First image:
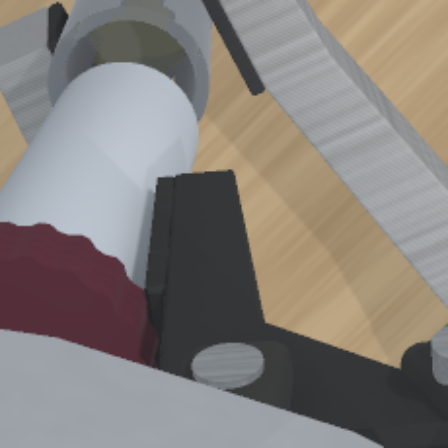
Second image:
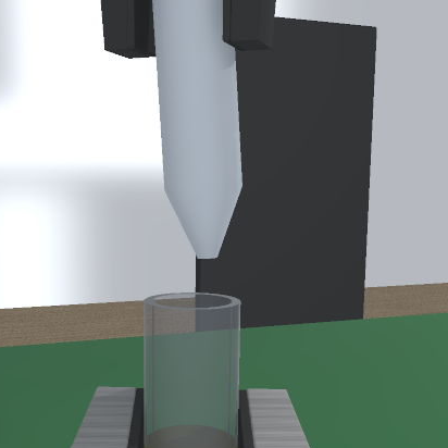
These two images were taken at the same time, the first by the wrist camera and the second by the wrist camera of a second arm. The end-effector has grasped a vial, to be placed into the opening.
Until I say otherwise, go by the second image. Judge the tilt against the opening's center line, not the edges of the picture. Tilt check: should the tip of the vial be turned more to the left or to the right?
left

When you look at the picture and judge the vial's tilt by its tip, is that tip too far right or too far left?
The tip is too far right.

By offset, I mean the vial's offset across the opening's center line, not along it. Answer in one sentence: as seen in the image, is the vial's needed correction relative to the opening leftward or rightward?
Its needed correction is leftward.

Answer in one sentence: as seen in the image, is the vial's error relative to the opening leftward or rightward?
Its error is rightward.

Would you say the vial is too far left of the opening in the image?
No

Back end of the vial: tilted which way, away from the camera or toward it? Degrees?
Away from the camera, 2°

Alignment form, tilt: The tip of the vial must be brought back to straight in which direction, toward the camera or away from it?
The tip must be brought back 2° away from the camera.

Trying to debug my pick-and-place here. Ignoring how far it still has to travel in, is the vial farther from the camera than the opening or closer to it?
Farther
